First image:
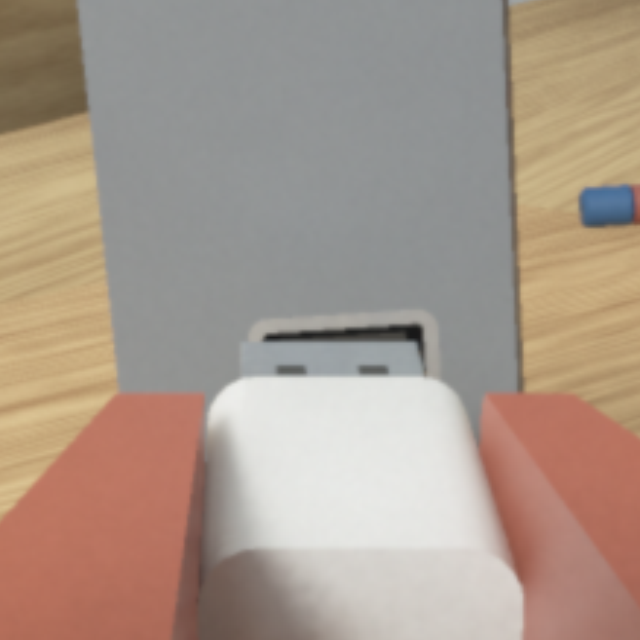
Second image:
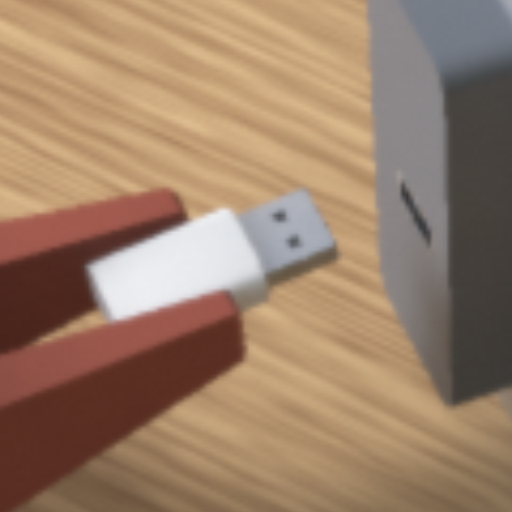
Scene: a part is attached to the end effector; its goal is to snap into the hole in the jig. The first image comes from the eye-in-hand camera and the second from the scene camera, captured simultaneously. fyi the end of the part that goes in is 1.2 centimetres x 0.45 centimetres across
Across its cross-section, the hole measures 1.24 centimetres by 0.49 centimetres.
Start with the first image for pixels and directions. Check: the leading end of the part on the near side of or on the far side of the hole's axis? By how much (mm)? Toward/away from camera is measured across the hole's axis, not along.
3.4 mm to the near side
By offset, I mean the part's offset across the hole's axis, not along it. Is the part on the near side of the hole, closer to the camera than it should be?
Yes
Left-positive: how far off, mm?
1.2 mm
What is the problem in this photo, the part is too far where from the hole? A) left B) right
A
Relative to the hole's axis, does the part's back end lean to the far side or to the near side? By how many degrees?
4° to the far side
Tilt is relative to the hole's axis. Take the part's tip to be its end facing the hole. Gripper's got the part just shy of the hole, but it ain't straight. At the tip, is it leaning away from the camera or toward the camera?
Toward
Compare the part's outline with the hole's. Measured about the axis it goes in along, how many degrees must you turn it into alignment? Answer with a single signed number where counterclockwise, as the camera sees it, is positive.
+5 degrees
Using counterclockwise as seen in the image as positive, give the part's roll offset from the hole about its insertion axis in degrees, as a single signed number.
-5
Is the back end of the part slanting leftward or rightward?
It slants rightward.
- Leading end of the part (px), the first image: [327, 371]
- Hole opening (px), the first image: [344, 358]
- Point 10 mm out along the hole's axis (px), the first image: [345, 397]
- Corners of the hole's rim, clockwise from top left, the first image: [261, 333], [423, 322], [426, 384], [266, 394]
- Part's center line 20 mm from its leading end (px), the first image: [343, 495]
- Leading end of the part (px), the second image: [322, 223]
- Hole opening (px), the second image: [415, 213]
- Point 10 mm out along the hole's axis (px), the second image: [355, 233]
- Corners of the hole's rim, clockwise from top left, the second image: [400, 175], [431, 231], [431, 252], [401, 196]
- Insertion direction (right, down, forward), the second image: [0.90, -0.30, 0.33]
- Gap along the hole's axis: 14.8 mm
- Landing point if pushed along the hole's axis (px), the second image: [412, 194]
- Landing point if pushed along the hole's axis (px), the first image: [328, 316]
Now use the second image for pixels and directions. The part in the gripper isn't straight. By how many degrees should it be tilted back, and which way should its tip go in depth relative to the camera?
2°, tip away from the camera
